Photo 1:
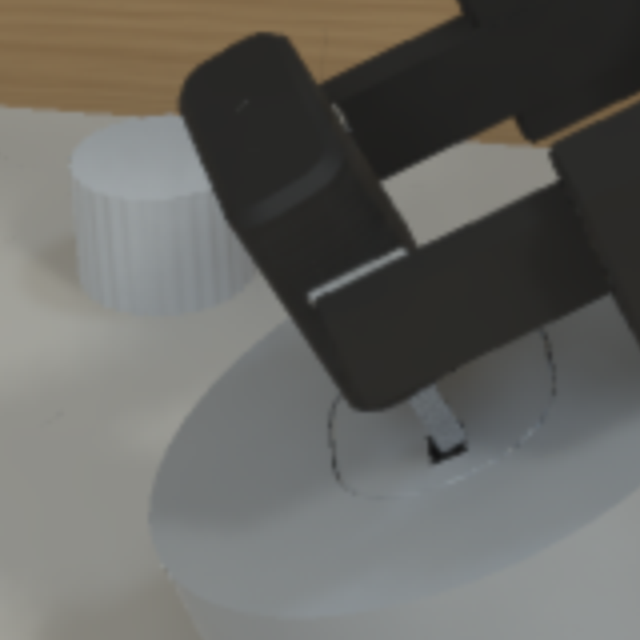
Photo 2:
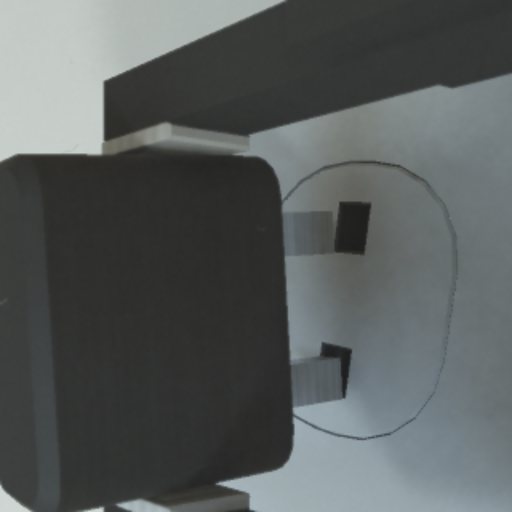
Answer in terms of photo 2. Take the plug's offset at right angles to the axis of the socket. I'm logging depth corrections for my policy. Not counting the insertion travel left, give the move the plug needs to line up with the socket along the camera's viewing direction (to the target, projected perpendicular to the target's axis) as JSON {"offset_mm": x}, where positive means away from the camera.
{"offset_mm": -1}
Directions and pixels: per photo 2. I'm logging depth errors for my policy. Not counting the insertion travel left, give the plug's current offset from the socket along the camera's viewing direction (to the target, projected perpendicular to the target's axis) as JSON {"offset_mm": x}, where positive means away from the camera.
{"offset_mm": 1}
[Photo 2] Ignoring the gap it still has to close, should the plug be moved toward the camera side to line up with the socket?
Yes
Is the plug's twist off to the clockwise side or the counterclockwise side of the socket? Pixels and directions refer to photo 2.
counterclockwise
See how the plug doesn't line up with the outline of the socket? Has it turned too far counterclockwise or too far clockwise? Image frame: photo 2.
counterclockwise
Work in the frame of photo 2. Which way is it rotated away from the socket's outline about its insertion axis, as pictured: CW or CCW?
CCW
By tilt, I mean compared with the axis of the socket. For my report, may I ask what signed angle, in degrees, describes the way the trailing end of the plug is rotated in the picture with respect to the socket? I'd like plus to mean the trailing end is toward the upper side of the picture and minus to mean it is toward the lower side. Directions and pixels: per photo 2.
-4°
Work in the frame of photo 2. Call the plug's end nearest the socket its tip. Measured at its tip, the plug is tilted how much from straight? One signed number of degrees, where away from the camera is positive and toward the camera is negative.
-6°
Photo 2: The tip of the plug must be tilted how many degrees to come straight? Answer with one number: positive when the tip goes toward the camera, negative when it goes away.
-6°
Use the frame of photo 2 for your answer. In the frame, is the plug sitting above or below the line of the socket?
Below
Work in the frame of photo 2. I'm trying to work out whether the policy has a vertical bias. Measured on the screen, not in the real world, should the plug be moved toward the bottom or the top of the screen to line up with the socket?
Top
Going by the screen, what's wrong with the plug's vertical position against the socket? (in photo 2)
It's low
